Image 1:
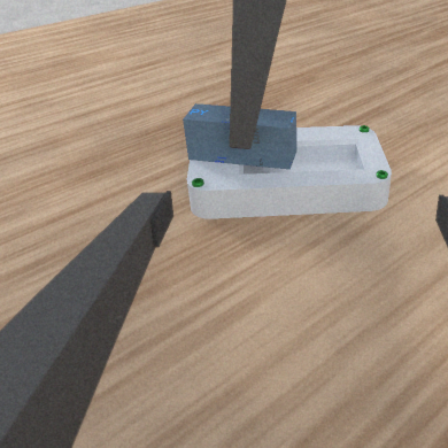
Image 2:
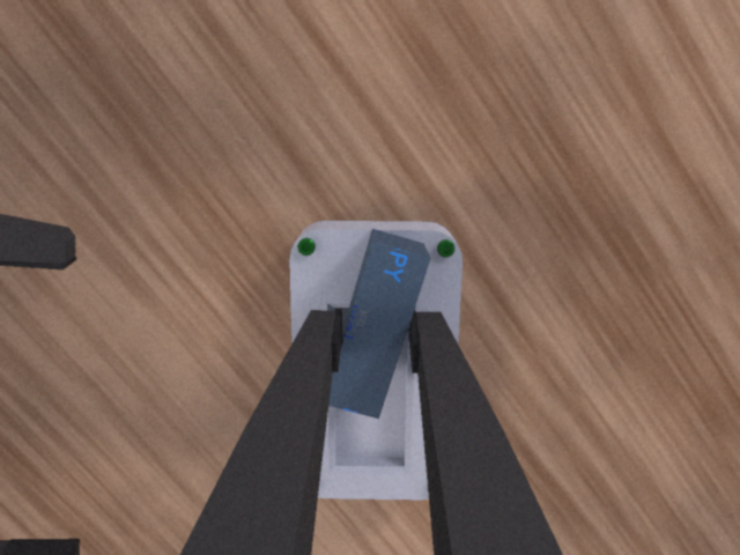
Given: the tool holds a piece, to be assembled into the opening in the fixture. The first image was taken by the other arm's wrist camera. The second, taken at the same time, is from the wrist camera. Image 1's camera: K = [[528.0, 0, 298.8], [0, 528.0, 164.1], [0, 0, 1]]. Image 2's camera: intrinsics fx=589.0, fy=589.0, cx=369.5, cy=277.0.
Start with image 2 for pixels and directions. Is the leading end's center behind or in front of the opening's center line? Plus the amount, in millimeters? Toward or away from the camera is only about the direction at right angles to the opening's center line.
29.4 mm in front
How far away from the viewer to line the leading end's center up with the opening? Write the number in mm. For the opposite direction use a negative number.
29.4
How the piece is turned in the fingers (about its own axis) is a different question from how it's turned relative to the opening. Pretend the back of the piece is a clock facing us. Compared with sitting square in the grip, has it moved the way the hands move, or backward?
It has moved the way the hands move, 16°.
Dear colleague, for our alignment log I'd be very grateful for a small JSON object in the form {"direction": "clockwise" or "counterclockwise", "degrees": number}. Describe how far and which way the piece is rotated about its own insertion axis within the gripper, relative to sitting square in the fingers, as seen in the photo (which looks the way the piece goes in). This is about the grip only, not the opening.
{"direction": "clockwise", "degrees": 16}
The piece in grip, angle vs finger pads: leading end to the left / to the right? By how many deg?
1° left
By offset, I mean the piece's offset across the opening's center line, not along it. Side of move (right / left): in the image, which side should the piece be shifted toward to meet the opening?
Left
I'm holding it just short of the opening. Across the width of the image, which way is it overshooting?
To the right.
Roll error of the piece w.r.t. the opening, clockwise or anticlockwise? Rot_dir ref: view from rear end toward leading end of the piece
Clockwise
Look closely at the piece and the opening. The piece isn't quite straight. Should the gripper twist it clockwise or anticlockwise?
anticlockwise
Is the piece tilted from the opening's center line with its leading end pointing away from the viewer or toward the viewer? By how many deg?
1° away
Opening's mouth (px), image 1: (302, 155)
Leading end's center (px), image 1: (243, 155)
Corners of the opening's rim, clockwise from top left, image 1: (243, 145), (356, 140), (365, 166), (243, 171)
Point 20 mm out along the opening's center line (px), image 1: (302, 120)
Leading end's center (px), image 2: (375, 310)
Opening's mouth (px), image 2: (370, 392)
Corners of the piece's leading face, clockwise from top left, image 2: (372, 228), (423, 243), (378, 387), (329, 374)
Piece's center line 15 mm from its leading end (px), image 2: (375, 325)
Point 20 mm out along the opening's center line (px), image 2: (370, 422)
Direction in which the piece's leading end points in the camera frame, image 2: [0.00, -0.24, 0.97]
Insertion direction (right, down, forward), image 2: [0.01, -0.26, 0.97]
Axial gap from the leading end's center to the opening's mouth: 0.6 mm
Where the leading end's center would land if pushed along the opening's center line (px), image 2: (375, 309)
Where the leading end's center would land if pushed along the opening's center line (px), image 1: (243, 156)
